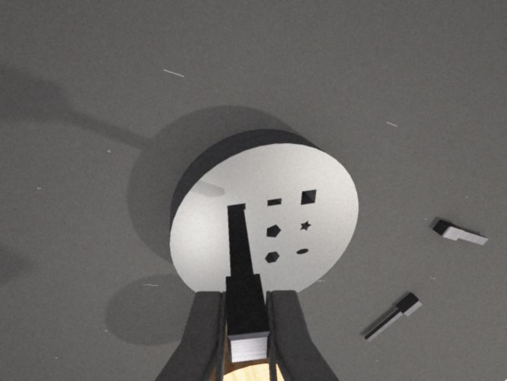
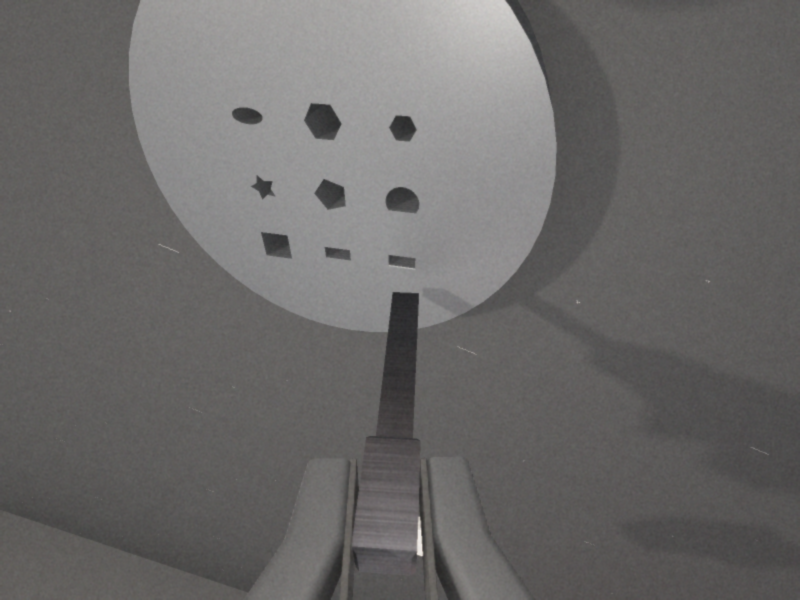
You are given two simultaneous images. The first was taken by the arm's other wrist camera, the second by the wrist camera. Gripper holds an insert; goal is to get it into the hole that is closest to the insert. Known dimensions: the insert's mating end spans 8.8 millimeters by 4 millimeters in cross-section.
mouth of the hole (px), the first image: [238, 207]
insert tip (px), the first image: [235, 207]
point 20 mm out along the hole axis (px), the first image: [246, 226]
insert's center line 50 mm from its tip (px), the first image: [241, 275]
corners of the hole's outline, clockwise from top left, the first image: [230, 205], [245, 203], [245, 209], [230, 211]
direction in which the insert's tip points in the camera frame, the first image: [-0.11, -0.47, 0.88]
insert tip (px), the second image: [405, 296]
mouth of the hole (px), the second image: [401, 262]
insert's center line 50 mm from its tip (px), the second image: [395, 430]
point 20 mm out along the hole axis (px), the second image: [388, 300]
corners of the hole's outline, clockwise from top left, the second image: [388, 255], [415, 258], [414, 269], [389, 265]
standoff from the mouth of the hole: 10.0 mm
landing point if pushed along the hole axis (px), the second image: [411, 278]
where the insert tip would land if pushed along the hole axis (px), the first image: [231, 199]
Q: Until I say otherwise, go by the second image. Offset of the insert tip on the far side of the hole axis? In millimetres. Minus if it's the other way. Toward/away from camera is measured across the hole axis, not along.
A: +5.4
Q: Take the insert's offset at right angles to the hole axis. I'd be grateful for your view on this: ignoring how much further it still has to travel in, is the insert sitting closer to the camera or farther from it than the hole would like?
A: farther
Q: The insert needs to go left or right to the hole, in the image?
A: Left
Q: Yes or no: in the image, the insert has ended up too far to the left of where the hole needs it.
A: No
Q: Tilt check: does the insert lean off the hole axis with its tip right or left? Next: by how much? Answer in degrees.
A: left, 8.6°
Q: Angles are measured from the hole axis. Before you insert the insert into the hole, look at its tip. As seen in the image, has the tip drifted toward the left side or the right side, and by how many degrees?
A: The left side, 8.6 degrees
